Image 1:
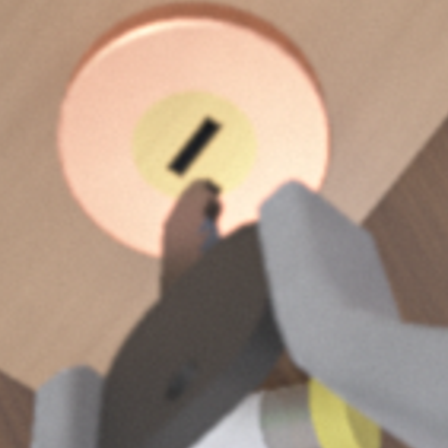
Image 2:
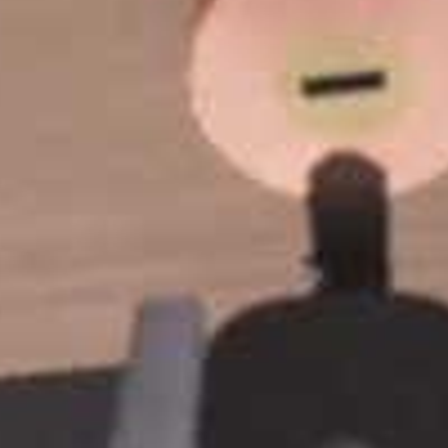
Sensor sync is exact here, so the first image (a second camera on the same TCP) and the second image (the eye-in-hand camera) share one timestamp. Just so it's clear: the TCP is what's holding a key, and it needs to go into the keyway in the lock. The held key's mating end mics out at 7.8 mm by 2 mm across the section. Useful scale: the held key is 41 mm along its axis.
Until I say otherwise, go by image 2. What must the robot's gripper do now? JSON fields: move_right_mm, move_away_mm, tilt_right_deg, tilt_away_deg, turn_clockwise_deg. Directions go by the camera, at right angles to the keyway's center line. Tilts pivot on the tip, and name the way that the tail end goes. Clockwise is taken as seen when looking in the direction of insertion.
{"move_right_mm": 0.1, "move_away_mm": 0.0, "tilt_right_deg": 0, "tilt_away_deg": 0, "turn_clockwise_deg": -5}

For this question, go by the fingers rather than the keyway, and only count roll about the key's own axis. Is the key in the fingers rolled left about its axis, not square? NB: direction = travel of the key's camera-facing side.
yes

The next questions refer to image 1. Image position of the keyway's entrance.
(194, 146)

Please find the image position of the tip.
(194, 191)

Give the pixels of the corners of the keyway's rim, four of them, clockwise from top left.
(206, 114), (224, 125), (182, 178), (164, 168)

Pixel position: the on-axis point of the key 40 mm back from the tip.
(196, 412)

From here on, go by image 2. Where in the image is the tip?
(343, 158)

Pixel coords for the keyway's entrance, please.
(343, 83)

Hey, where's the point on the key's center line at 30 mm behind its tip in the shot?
(344, 403)

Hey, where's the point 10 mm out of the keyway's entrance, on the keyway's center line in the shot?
(344, 148)

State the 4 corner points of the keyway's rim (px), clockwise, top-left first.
(299, 78), (384, 68), (387, 88), (303, 98)

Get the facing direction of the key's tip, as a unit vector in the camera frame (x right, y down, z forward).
[0.00, -0.67, 0.74]

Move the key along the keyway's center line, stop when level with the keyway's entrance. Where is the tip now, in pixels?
(343, 83)

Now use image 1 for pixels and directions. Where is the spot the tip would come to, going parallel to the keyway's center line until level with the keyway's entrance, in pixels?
(194, 146)

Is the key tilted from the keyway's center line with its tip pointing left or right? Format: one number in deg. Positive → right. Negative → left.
0

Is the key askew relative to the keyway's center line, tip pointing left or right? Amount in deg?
0°
